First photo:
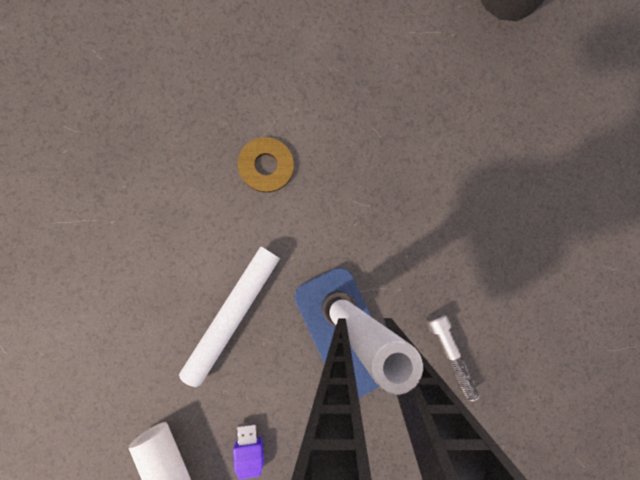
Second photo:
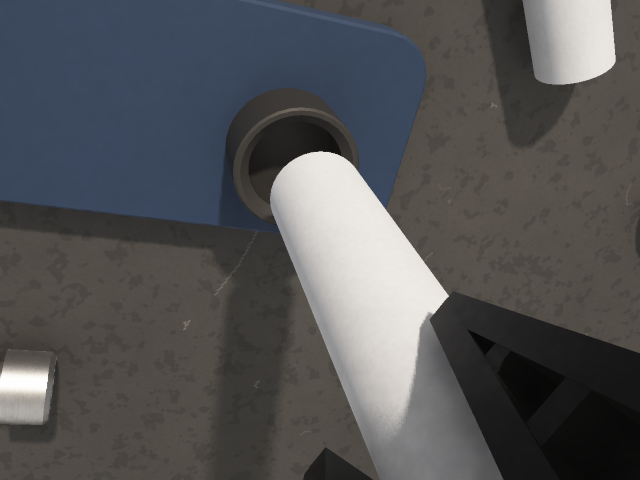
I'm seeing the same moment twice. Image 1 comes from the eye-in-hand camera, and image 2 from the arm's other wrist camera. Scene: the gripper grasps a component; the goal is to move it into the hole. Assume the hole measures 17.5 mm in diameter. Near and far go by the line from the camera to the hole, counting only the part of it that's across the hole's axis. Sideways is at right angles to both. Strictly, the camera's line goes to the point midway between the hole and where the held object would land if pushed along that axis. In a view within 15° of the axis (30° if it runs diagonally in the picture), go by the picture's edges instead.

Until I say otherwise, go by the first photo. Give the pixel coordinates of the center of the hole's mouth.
[340, 309]

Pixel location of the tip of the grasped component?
[342, 312]

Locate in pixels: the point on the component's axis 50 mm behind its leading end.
[360, 330]

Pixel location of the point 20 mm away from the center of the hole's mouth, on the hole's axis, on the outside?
[345, 314]

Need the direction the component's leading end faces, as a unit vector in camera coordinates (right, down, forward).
[-0.09, 0.07, 0.99]

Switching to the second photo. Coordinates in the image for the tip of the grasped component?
[316, 196]

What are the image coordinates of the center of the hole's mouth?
[297, 170]

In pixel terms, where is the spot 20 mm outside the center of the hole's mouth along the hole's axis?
[324, 220]

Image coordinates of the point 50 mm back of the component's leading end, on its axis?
[428, 397]

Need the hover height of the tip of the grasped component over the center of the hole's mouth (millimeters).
11.9 mm

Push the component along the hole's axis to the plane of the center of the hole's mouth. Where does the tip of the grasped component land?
[301, 168]

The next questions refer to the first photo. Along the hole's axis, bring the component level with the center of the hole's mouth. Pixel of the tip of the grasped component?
[339, 309]

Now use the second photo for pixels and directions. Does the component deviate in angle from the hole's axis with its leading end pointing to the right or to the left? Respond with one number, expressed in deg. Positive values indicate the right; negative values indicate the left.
-0.3

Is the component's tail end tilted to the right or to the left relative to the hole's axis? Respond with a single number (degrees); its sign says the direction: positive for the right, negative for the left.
+0.3

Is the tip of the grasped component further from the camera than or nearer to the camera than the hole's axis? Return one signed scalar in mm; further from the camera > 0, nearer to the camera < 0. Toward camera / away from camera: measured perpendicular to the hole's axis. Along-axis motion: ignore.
-0.1

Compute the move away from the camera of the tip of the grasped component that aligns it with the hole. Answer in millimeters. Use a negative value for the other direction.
+0.1
